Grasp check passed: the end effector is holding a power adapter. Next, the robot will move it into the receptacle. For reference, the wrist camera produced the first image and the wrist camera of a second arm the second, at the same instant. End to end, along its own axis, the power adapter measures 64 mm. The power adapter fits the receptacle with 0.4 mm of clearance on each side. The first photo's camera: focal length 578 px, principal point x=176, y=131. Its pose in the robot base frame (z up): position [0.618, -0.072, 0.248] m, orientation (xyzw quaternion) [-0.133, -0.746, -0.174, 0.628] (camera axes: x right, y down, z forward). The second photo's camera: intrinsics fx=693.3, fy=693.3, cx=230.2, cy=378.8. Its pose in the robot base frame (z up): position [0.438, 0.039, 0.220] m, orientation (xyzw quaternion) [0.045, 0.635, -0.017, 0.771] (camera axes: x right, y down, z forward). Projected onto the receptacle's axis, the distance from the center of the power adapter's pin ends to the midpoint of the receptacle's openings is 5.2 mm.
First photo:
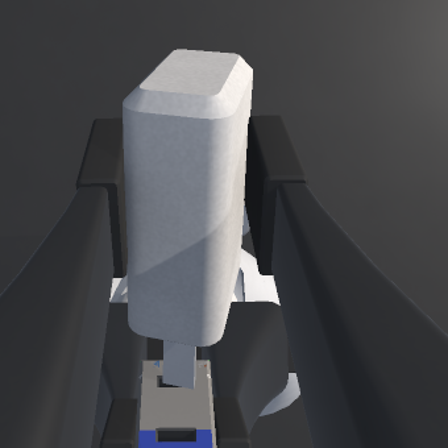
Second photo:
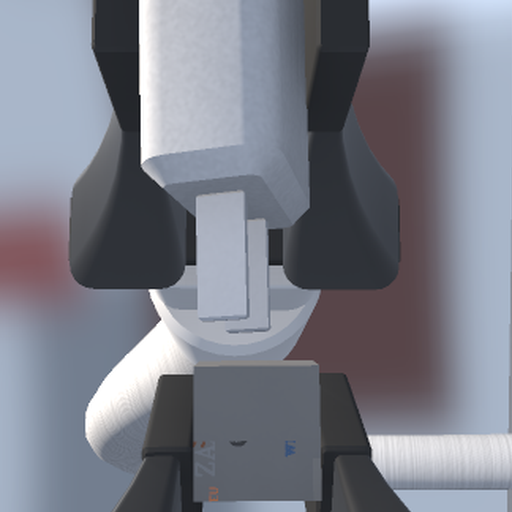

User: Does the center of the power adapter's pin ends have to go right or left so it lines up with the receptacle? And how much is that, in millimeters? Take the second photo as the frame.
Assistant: Right, 2.2 mm
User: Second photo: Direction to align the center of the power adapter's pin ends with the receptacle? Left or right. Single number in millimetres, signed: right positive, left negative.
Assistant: 2.2
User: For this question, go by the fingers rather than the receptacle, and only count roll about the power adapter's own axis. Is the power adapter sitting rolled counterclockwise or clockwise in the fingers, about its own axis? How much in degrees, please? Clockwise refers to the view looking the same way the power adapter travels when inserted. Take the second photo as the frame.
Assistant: Clockwise, 15 degrees
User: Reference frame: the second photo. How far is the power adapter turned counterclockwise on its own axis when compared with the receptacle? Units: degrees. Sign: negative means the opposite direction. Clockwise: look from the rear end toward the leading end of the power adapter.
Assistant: -15
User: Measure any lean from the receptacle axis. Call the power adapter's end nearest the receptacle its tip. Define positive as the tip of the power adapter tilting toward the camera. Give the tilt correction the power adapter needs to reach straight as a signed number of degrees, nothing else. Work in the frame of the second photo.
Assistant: 2
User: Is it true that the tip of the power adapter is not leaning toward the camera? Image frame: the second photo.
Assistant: Yes
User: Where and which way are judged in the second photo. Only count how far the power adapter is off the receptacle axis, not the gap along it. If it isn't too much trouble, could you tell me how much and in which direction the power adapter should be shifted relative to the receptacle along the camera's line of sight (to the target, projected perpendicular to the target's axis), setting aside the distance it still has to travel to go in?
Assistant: 6.9 mm away from the camera
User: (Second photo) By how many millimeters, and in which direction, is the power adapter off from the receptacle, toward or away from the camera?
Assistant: 6.9 mm toward the camera
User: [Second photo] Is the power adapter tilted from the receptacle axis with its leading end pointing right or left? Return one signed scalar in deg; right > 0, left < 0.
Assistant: 1
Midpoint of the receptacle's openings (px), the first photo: x=175, y=406
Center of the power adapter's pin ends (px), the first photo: x=186, y=361
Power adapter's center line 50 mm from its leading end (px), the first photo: x=191, y=146
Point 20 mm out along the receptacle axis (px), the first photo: x=175, y=332
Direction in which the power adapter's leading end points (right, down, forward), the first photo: [-0.01, 0.92, 0.40]
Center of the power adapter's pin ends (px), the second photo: x=236, y=326
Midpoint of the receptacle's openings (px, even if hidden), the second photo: x=253, y=370
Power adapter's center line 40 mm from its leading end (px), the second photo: x=229, y=37
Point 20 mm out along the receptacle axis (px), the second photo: x=251, y=233
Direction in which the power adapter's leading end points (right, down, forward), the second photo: [0.02, 1.00, -0.06]
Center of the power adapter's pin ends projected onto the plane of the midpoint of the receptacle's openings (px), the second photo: x=237, y=365
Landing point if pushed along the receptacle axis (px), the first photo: x=186, y=379
